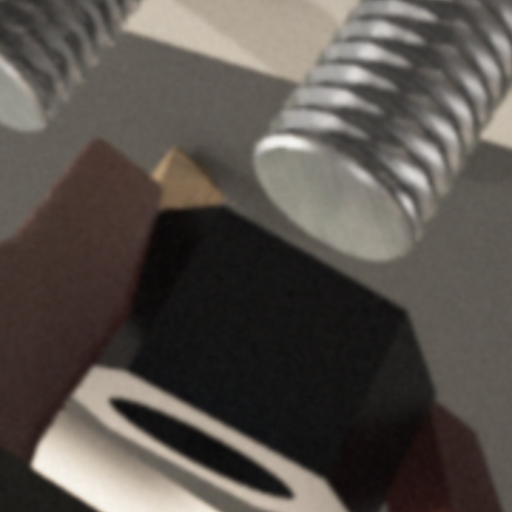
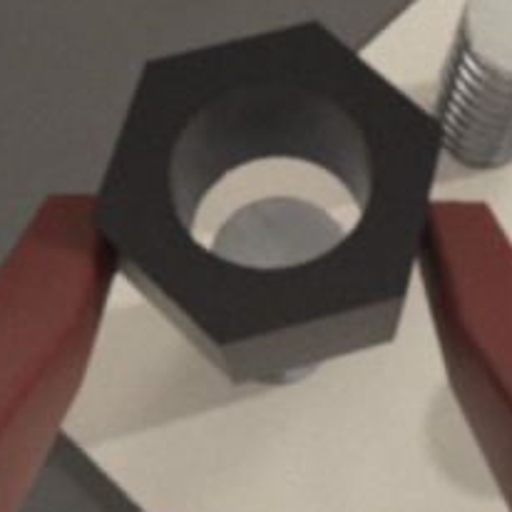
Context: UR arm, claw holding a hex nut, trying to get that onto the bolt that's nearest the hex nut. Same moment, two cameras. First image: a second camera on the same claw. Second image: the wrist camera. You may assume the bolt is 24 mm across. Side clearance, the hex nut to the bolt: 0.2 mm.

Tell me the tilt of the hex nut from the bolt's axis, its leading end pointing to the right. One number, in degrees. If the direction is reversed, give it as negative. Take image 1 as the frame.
-4
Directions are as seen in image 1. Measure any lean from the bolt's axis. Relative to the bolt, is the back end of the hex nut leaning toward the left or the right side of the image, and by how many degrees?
Toward the right side, 4 degrees
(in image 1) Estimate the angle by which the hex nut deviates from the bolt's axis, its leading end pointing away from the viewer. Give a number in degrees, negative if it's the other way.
-1
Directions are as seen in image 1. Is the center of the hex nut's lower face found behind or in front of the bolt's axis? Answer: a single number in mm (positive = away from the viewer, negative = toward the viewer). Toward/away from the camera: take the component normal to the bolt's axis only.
-1
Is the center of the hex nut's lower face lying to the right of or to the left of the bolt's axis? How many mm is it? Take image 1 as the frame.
2 mm right
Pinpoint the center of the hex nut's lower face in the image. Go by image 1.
(281, 302)
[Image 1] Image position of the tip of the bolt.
(329, 205)
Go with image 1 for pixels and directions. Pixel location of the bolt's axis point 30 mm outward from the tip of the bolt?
(201, 400)
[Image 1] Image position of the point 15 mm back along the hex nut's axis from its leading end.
(223, 409)
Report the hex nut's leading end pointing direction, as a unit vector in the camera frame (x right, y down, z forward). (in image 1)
[0.44, -0.85, 0.28]
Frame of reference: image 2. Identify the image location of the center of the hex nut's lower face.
(278, 235)
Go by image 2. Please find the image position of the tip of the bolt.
(282, 262)
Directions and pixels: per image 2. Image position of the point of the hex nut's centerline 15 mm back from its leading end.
(272, 191)
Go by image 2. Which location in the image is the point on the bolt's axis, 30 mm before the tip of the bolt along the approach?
(291, 180)
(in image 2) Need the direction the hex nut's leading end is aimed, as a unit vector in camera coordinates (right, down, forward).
[0.00, 0.34, 0.94]
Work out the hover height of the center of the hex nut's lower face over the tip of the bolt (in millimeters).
15
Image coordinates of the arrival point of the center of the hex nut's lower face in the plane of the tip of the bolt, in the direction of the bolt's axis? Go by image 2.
(274, 270)
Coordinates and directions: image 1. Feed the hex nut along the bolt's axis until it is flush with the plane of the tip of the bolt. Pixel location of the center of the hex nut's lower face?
(342, 209)
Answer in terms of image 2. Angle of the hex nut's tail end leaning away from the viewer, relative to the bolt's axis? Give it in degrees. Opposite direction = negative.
0
